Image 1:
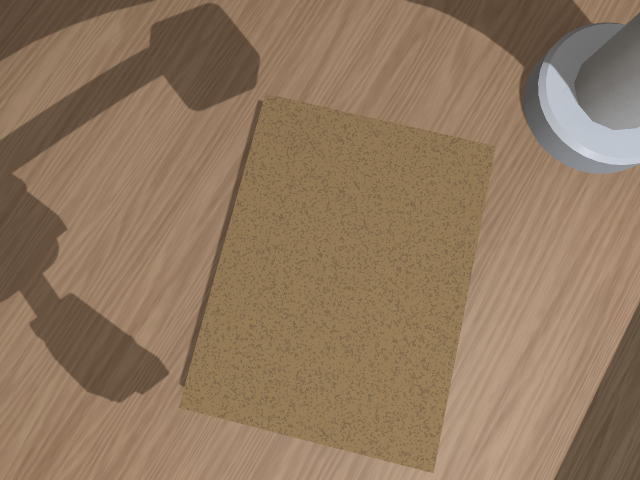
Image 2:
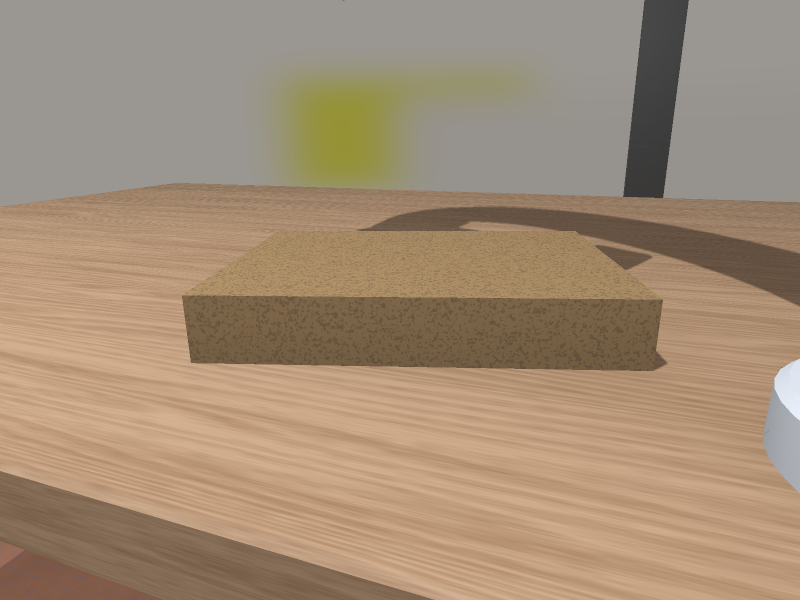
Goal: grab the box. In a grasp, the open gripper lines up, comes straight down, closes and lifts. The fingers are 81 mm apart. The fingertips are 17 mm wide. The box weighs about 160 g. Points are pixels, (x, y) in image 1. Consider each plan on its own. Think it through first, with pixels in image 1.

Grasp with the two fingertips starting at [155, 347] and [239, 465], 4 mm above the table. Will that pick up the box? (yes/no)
Way in: clear.
The fingers overlap it by 24 mm from their tips.
They meet a corner or a slope.
That's too steep for friction to hold.
Answer: no

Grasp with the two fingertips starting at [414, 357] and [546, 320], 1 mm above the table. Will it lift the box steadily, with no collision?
Way in: a finger hits the box at [427, 381].
Answer: No.
